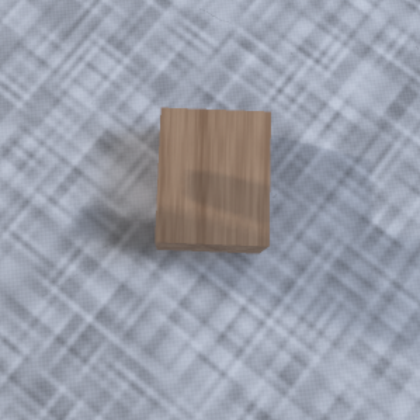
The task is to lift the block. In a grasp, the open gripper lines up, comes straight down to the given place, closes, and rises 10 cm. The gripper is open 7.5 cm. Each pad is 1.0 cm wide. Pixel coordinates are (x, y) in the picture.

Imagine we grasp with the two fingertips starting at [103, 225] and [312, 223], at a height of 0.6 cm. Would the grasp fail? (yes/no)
no
